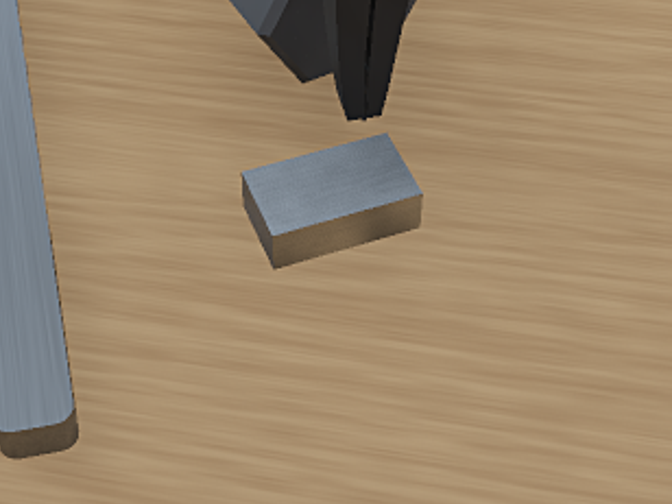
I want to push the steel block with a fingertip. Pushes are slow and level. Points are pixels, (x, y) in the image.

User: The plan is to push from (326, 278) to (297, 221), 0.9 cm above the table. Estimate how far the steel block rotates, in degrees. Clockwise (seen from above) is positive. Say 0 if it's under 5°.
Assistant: 26
